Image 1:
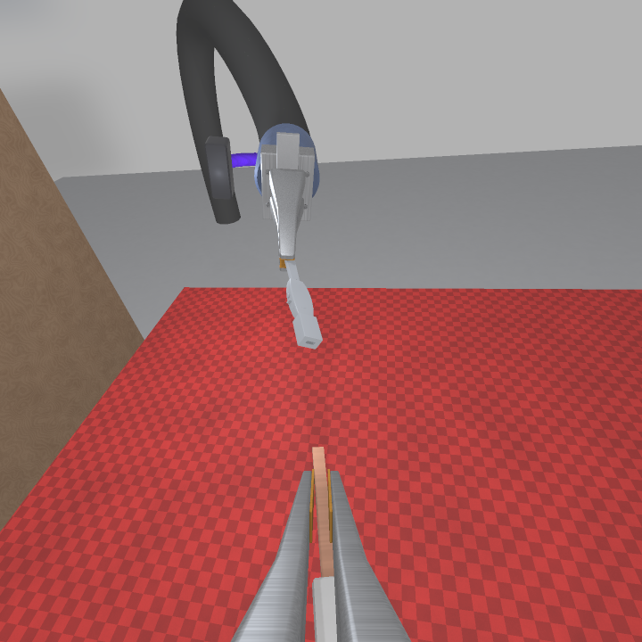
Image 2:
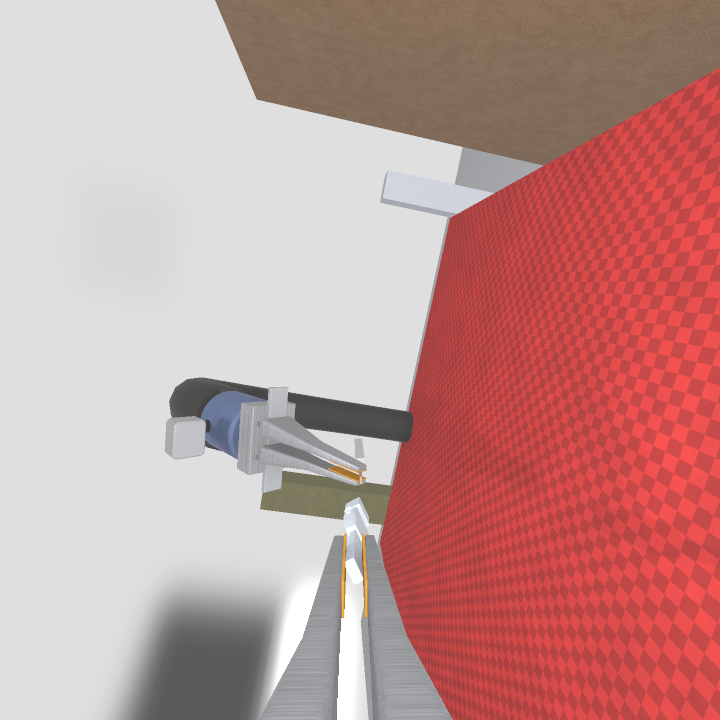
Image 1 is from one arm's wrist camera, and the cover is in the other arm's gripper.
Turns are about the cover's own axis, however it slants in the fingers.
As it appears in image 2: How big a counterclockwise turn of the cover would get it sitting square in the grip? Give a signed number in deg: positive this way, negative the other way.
-26

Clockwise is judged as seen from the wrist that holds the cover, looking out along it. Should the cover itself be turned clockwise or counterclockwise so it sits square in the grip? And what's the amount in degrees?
26° clockwise
